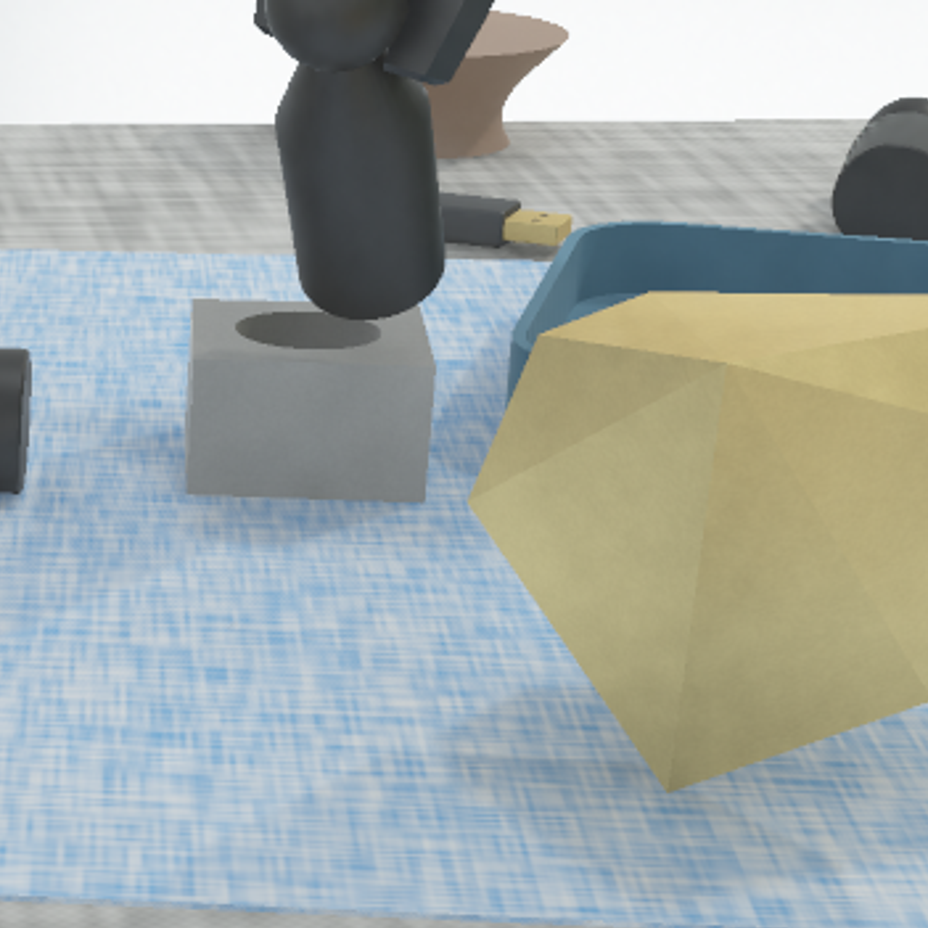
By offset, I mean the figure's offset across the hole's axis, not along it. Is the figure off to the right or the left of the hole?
It's off to the right.

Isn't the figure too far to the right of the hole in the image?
Yes

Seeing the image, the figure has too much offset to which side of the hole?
The right

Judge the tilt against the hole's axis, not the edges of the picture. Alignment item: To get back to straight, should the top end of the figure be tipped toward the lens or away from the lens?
The top end should be tipped 34° away from the lens.

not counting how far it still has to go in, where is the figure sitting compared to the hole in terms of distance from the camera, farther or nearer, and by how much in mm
nearer, 5 mm

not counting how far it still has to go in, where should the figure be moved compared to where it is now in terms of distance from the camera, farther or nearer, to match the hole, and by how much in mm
farther, 5 mm

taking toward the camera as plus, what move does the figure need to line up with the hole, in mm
-5 mm

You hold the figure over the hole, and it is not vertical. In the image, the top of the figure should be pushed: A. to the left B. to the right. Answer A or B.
B

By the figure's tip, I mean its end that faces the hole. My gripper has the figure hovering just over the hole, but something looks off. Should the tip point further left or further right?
Further left.

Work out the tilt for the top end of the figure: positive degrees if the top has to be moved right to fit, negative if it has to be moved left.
+8°
